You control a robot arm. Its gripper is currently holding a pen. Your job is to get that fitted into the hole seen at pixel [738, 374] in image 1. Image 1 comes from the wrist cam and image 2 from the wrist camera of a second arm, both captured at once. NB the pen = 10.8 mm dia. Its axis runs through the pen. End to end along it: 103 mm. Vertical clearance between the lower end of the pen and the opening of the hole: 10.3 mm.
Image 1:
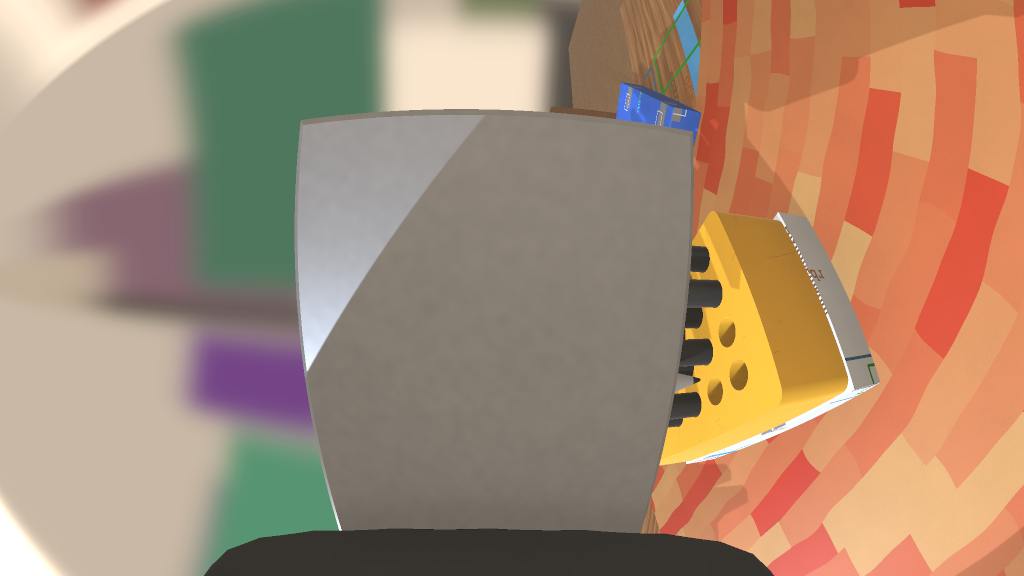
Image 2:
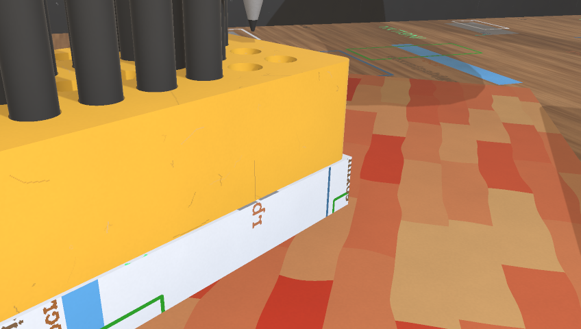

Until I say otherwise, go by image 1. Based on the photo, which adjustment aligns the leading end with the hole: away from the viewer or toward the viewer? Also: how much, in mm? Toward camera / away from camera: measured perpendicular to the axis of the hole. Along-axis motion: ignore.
11.0 mm toward
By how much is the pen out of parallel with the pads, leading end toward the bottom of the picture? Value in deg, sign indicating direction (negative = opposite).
-1
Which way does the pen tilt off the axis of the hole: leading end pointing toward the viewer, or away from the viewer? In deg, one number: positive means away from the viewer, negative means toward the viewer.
0
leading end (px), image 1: (699, 379)
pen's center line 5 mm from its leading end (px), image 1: (688, 380)
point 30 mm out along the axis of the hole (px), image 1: (666, 380)
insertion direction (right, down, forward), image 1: [1.00, 0.02, 0.05]
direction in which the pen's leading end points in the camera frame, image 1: [1.00, 0.01, 0.06]
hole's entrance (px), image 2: (280, 59)
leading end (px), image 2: (252, 31)
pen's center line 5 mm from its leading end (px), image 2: (252, 15)
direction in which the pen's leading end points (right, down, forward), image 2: [-0.04, 0.91, 0.41]
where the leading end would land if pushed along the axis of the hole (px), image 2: (252, 62)
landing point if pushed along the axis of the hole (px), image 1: (721, 377)
